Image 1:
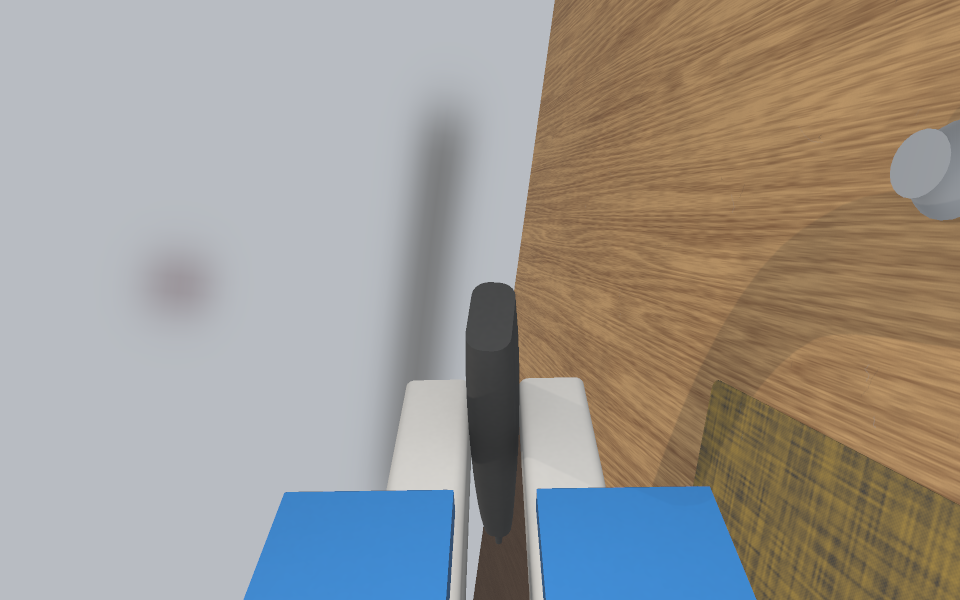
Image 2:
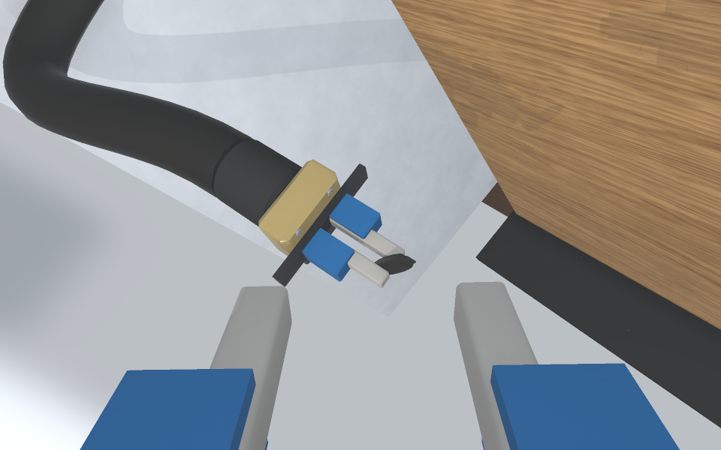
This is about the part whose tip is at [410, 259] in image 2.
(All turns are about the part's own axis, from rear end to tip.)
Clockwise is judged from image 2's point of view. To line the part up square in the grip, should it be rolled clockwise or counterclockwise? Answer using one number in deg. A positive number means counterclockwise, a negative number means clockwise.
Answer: -6

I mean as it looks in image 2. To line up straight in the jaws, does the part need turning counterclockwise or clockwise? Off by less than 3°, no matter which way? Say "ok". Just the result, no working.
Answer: clockwise

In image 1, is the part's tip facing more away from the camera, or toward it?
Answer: away

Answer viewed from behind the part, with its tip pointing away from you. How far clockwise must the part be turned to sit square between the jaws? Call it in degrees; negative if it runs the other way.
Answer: -6
